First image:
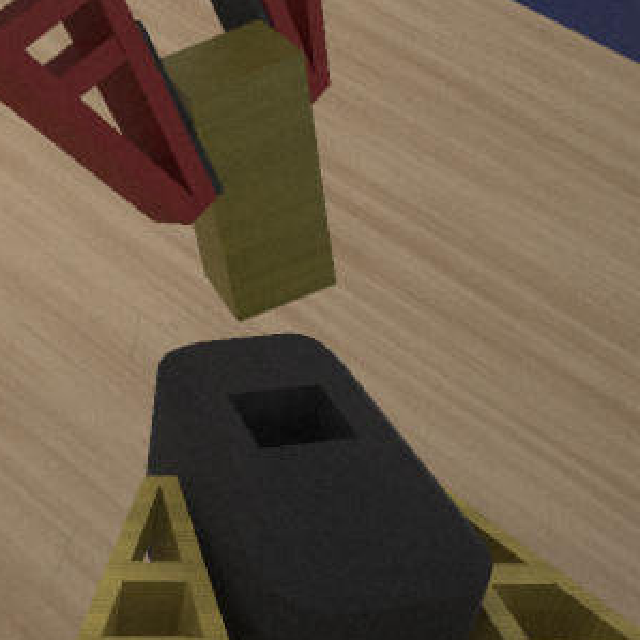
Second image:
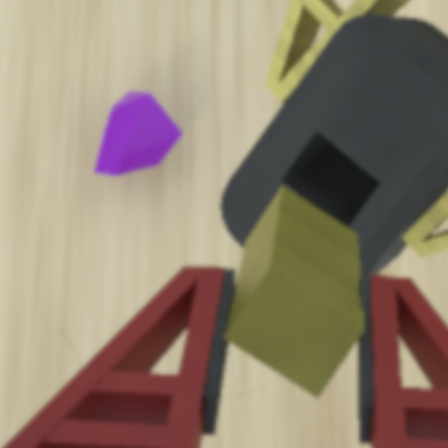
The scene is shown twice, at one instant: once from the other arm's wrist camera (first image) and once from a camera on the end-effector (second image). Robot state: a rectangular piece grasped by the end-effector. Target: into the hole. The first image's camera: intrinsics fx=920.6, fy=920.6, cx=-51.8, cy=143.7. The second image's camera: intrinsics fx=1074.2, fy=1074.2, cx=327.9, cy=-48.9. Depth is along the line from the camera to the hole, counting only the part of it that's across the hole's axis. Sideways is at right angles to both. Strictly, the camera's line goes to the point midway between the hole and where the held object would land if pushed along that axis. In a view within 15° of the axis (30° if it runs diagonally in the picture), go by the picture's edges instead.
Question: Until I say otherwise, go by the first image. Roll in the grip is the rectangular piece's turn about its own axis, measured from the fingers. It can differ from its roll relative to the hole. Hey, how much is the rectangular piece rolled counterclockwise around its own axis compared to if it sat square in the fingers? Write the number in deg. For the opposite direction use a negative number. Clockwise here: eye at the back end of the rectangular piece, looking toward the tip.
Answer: -30

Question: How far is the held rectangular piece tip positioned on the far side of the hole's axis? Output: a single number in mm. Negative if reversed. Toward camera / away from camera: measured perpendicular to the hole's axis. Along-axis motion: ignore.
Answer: 0.2

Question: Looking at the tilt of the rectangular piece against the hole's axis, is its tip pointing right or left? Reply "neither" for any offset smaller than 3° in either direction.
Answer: right

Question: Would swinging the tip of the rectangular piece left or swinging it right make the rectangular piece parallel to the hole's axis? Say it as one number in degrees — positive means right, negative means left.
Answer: -14

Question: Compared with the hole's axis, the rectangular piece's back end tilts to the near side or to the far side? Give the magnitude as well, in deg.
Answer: 13° to the near side

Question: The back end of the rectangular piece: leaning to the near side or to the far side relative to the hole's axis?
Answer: near side

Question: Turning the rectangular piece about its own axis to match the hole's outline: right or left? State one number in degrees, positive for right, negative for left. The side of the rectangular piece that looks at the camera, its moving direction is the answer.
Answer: -2

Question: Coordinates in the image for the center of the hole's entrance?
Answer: (290, 415)

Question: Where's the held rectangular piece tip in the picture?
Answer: (268, 279)

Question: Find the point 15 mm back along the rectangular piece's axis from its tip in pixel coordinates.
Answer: (246, 164)

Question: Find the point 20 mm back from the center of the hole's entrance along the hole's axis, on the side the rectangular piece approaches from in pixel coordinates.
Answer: (321, 260)

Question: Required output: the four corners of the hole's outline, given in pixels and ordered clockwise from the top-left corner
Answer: (226, 394), (319, 384), (358, 437), (259, 449)

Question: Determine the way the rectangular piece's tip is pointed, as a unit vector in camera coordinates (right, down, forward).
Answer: [0.32, 0.80, 0.51]

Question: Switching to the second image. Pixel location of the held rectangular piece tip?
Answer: (301, 237)

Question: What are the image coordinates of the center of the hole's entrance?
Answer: (330, 181)

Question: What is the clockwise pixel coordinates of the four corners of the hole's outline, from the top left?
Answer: (316, 130), (380, 183), (343, 233), (280, 179)

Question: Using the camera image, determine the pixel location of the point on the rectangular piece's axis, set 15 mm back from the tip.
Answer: (297, 285)

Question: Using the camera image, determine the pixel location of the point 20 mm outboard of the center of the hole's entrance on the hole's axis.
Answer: (279, 204)

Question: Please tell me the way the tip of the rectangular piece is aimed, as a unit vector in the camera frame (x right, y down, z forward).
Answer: [0.00, -0.06, 1.00]

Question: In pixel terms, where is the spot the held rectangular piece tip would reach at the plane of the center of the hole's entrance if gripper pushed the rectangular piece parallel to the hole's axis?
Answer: (341, 215)

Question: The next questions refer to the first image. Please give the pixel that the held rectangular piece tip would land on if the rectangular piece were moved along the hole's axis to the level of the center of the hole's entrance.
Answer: (247, 402)
